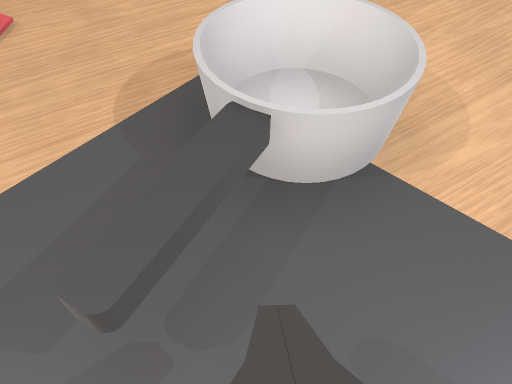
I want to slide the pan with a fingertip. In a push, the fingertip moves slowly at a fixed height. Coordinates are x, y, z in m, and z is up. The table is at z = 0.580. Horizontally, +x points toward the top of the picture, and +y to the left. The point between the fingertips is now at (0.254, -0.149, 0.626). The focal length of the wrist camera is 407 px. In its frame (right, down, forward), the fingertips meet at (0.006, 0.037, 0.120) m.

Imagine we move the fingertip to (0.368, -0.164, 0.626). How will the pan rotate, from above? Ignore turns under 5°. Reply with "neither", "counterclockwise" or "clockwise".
neither

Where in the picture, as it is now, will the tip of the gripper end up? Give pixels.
(301, 87)

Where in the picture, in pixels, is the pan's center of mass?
(295, 99)
